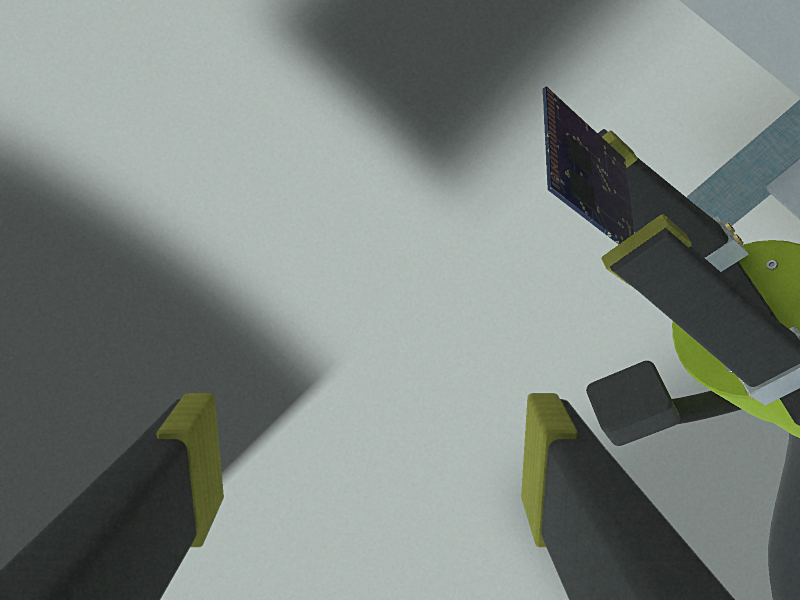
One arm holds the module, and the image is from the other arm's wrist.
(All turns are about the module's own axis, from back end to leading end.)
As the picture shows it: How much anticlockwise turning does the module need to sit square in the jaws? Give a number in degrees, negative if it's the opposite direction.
18

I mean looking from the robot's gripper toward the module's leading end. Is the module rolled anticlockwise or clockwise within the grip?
Anticlockwise

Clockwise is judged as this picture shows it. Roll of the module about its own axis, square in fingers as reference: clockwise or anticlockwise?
Clockwise
